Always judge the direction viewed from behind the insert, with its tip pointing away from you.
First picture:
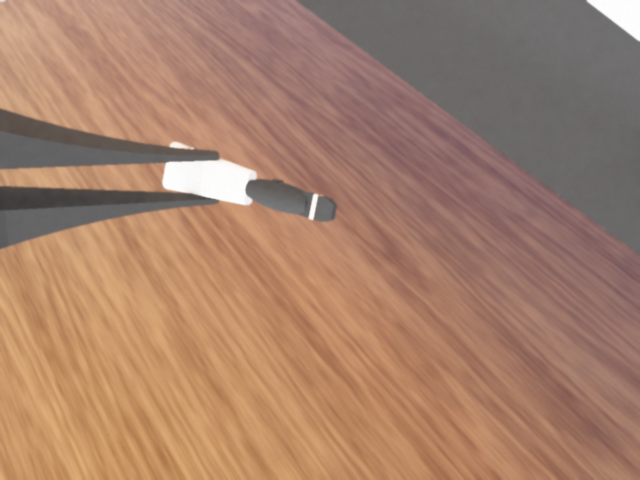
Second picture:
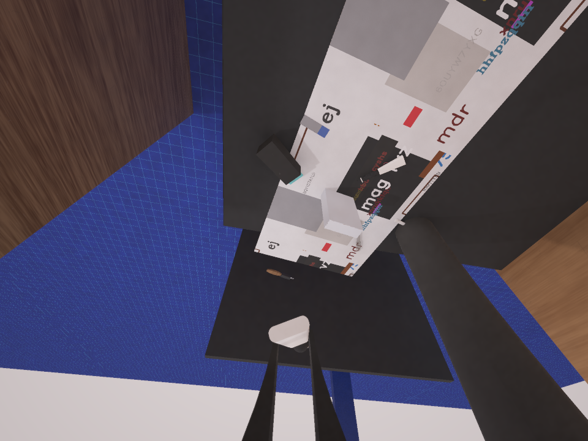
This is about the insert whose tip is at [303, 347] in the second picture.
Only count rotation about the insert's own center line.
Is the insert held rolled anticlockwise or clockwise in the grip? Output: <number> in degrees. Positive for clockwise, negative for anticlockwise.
-18
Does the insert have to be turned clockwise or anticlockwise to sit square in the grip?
clockwise
